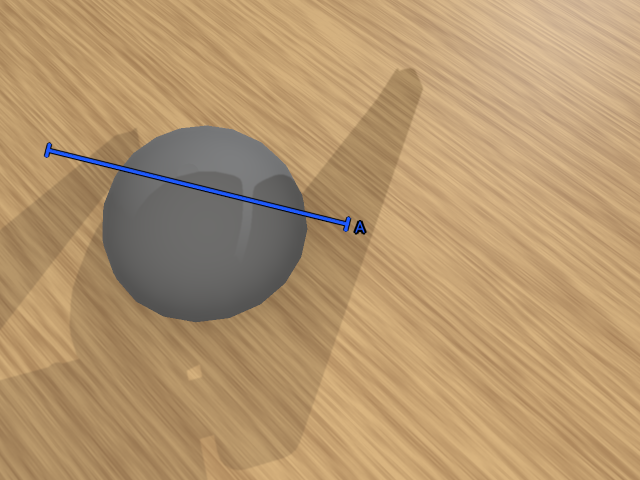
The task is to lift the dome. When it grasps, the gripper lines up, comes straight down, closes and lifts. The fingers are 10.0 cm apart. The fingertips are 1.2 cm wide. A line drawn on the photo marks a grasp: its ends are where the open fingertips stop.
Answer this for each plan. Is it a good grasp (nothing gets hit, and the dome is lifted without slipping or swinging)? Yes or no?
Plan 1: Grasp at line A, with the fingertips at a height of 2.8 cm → No
